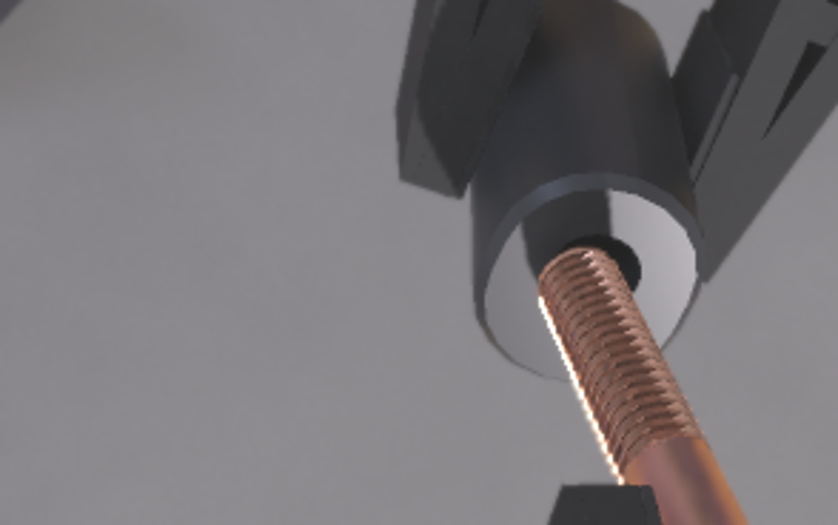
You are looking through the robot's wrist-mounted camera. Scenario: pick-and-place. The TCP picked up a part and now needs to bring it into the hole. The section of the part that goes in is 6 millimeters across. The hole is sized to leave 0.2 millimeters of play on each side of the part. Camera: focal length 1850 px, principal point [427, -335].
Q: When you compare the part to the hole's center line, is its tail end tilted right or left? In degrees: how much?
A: Right, 14°

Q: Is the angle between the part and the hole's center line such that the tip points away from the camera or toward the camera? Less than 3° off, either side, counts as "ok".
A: ok

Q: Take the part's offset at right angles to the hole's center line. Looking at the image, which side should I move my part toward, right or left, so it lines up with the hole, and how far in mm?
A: Right, 1 mm

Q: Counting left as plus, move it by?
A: -1 mm

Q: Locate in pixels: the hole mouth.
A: [596, 272]

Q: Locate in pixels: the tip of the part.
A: [576, 280]

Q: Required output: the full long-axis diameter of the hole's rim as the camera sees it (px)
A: 91 px

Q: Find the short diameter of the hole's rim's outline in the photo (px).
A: 75 px

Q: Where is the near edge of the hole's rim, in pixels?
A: [591, 234]

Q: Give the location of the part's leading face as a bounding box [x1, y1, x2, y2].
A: [536, 244, 616, 315]

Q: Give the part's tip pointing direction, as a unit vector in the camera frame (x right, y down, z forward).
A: [-0.23, -0.34, 0.91]

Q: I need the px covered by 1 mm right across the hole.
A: 14.5

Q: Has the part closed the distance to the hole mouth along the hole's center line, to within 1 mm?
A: Yes

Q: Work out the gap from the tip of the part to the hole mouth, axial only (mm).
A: 1 mm

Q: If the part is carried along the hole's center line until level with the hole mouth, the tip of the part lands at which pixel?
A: [575, 272]

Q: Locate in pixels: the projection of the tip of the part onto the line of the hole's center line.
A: [596, 280]

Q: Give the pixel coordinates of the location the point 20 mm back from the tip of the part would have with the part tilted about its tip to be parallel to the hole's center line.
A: [598, 503]

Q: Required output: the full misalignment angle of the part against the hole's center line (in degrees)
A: 14°
